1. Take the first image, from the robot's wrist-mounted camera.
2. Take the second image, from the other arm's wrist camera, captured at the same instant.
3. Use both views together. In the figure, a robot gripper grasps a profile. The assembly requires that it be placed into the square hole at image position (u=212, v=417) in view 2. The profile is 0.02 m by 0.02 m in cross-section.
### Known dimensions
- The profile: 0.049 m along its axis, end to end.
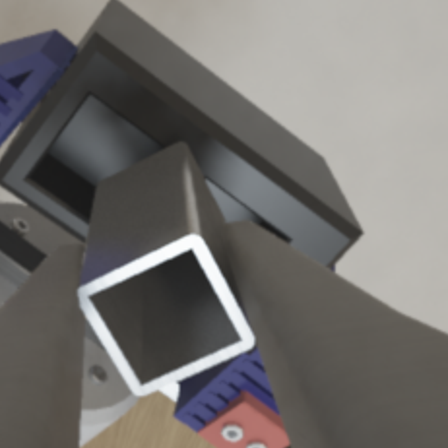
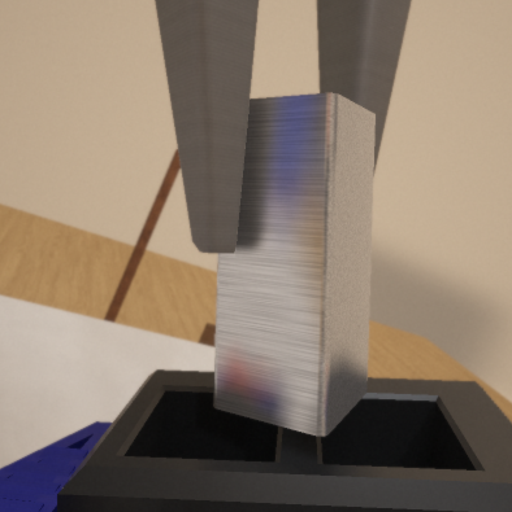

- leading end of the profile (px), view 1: (161, 204)
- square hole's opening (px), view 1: (102, 170)
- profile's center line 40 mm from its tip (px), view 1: (165, 291)
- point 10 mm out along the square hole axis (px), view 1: (98, 187)
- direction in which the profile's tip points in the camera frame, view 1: [-0.01, -0.34, 0.94]
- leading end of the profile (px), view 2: (293, 397)
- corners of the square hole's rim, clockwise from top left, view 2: (165, 386), (281, 391), (274, 459), (122, 452)
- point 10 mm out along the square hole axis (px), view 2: (213, 358)
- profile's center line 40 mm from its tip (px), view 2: (300, 161)
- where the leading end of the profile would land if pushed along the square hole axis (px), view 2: (293, 414)
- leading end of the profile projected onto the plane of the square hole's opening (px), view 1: (162, 199)
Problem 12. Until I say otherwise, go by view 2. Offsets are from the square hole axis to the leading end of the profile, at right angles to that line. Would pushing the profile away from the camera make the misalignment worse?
Yes
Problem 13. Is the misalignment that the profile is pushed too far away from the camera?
Yes
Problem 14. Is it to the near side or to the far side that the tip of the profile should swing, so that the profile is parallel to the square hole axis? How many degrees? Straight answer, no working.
far side, 2°
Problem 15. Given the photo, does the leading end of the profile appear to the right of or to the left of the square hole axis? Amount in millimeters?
right, 13.4 mm
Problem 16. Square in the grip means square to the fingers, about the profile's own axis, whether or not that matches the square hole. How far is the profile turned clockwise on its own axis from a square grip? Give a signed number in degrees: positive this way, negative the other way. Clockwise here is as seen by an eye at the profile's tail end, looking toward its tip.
-20
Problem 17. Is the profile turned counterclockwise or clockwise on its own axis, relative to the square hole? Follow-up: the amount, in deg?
clockwise, 26°
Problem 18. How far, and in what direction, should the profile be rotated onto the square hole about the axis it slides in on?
26 degrees counterclockwise
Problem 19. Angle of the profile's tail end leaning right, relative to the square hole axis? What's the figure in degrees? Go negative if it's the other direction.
0
